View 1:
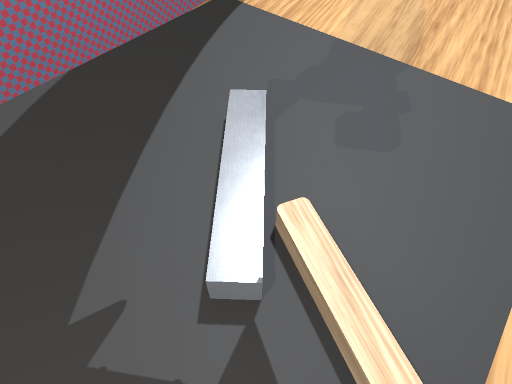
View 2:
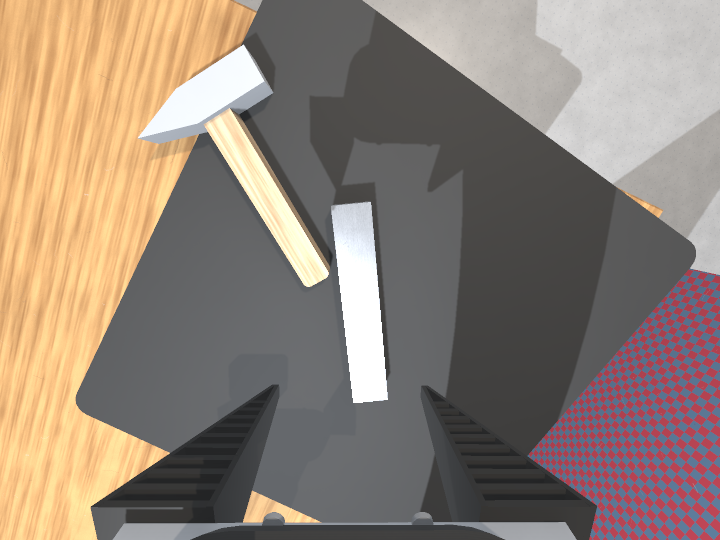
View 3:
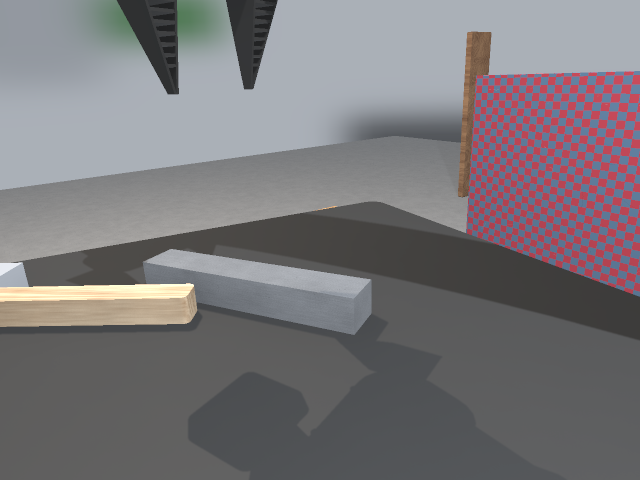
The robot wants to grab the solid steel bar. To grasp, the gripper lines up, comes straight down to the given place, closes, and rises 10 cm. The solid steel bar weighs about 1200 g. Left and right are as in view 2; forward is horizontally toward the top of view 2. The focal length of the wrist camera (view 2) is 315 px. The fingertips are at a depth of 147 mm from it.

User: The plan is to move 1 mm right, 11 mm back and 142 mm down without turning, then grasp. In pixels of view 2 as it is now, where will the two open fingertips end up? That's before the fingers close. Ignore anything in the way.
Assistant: [316, 307] and [389, 308]

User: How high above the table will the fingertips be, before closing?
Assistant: 13 mm

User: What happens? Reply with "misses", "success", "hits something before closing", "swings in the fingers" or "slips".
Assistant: success

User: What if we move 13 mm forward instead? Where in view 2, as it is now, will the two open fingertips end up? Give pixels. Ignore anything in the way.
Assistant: [277, 364] and [422, 365]

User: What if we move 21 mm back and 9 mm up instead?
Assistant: [277, 443] and [423, 443]

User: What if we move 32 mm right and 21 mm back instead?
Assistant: [348, 428] and [484, 428]

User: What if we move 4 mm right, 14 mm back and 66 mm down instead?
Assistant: [308, 349] and [405, 350]
